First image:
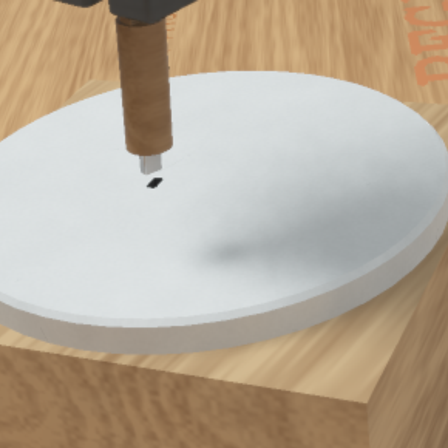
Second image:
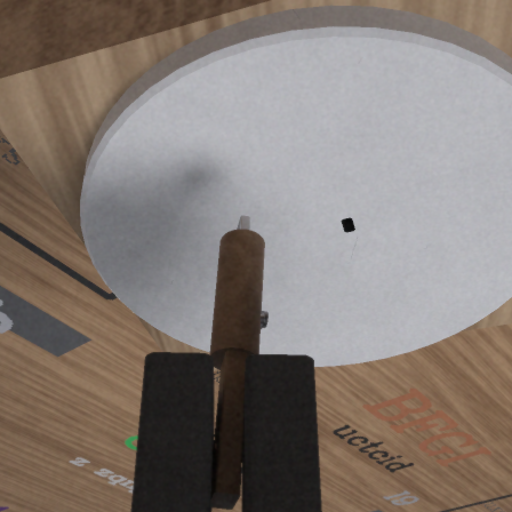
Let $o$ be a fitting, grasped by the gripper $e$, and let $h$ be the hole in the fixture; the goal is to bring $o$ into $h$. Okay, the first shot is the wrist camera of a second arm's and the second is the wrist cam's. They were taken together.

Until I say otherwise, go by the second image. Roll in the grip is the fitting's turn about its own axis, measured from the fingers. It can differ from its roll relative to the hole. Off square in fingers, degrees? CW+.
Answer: +9.0°

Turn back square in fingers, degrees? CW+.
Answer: -9.0°

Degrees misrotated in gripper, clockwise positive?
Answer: +9.0°

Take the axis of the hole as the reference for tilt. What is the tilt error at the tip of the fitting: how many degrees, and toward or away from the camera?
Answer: 3.9° toward the camera

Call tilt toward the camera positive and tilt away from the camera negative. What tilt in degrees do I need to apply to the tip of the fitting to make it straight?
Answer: -3.9°

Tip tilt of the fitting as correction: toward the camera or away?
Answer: As correction, the tip should be tilted 3.9° away from the camera.

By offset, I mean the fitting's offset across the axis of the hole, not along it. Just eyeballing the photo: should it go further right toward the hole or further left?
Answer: It should go further right.

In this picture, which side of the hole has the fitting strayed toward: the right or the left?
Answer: It has strayed toward the left.

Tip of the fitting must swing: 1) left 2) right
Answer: 1

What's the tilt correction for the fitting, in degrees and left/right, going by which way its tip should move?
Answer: 3.3° left

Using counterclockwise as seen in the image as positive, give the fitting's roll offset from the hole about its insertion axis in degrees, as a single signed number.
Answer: -27.9

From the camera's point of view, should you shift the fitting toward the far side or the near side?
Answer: The far side

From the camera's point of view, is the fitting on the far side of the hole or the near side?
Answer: The near side

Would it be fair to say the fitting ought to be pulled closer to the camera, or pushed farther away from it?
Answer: pushed
